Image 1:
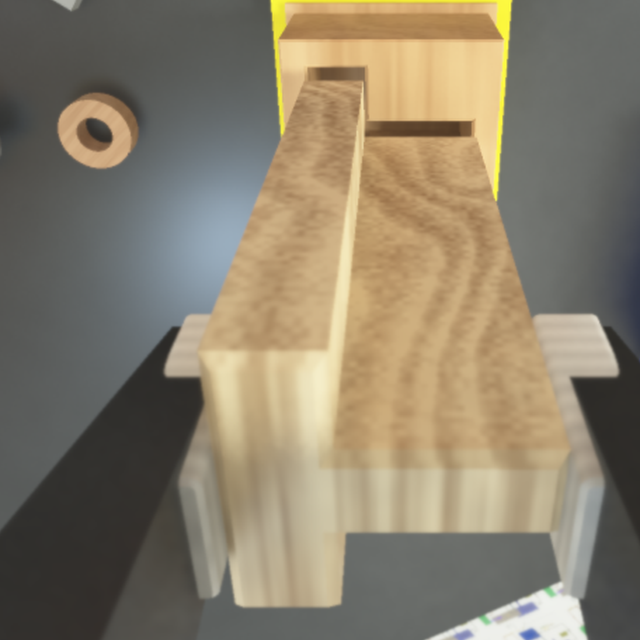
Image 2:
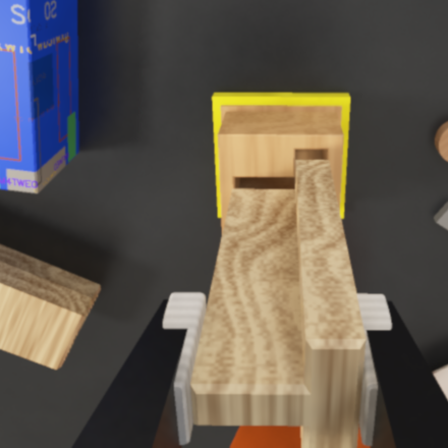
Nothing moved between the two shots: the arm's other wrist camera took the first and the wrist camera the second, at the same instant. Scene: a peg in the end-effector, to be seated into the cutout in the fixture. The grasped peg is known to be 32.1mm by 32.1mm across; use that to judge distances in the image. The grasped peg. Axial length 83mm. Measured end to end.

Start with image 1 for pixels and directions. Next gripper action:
It's lined up and straight, so push it straight in.
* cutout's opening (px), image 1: x=391, y=146
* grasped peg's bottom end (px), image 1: x=391, y=160
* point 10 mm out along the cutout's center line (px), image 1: x=391, y=166
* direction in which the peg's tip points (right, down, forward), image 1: [0.00, -0.46, 0.89]
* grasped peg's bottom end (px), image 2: x=279, y=201
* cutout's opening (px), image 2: x=280, y=191
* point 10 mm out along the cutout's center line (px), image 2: x=280, y=205
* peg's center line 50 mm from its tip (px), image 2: x=278, y=297
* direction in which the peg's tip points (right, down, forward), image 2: [0.00, -0.37, 0.93]
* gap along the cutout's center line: 7 mm
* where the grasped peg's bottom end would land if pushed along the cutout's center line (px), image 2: x=280, y=191
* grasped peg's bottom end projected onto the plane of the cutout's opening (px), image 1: x=391, y=146
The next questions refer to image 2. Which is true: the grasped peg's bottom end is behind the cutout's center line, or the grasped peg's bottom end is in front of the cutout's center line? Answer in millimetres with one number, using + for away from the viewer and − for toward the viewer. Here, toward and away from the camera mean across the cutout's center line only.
0
